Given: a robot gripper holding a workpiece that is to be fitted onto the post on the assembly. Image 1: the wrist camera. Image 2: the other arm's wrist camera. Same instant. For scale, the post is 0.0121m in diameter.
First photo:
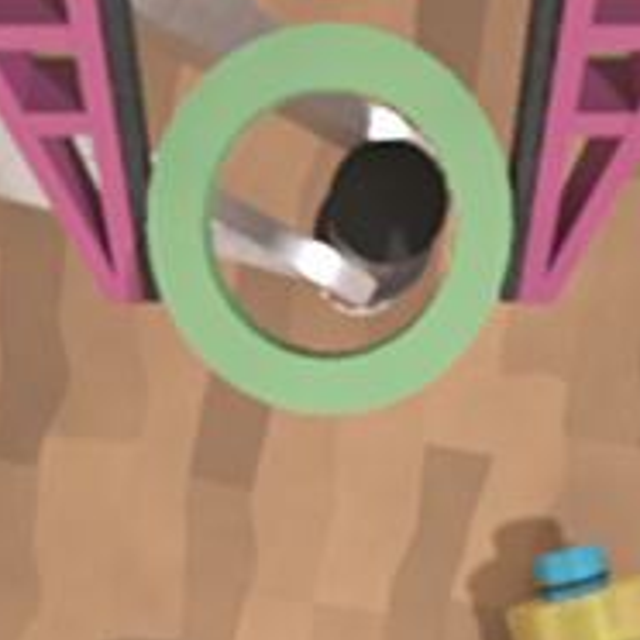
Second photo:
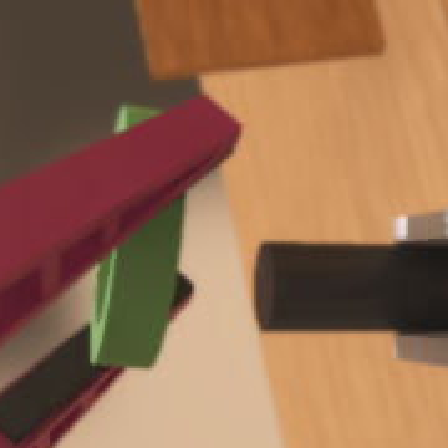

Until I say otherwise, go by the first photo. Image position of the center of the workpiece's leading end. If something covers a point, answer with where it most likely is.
[332, 226]
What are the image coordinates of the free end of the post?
[388, 201]
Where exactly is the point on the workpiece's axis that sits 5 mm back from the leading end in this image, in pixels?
[329, 227]
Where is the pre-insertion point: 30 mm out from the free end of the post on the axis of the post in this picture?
[402, 168]
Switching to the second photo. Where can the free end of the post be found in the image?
[263, 287]
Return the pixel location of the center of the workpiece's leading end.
[164, 242]
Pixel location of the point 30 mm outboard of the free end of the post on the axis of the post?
[26, 284]
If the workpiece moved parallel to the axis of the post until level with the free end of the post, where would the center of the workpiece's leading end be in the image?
[269, 244]
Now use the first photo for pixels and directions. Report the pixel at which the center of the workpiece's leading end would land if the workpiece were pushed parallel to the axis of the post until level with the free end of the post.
[332, 236]
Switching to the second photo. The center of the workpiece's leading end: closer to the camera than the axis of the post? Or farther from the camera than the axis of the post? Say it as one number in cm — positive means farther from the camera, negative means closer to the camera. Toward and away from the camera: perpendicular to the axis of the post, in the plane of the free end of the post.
-0.33
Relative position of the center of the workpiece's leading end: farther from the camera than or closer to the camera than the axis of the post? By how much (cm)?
0.33 cm closer
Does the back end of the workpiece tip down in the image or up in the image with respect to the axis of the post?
Up
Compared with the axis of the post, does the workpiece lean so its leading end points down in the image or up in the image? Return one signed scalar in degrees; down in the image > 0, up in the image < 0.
6
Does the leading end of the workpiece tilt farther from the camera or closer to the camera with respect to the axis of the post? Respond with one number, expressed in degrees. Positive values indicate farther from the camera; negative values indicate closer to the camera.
0
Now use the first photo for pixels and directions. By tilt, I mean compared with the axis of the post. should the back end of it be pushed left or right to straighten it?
right
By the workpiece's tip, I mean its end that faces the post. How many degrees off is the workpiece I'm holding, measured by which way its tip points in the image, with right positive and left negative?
3°
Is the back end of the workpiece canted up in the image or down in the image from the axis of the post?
Down
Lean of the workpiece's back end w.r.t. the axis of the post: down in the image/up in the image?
Down
